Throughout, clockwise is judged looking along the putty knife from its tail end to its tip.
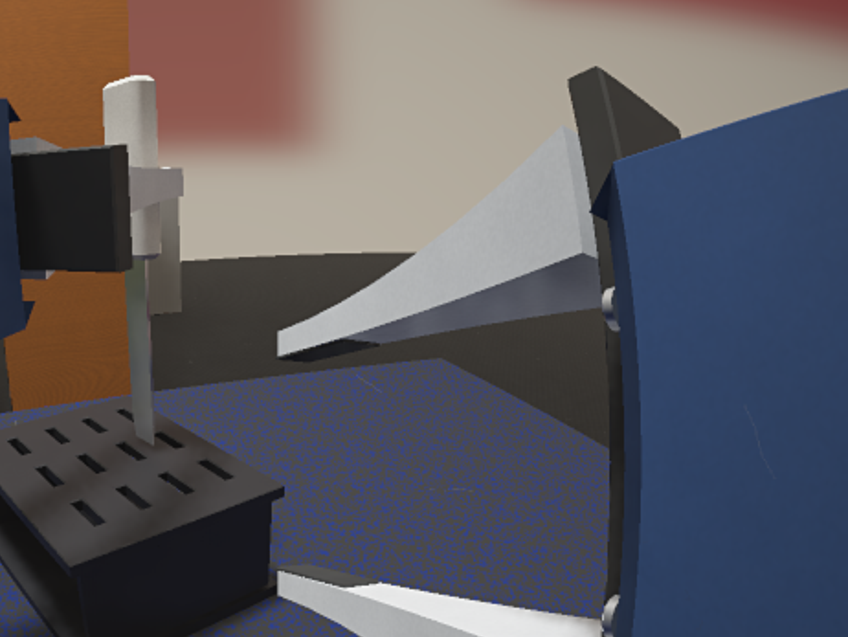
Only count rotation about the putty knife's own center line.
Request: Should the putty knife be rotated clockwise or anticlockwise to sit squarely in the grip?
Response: anticlockwise

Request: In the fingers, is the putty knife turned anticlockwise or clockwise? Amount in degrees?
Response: clockwise, 30°
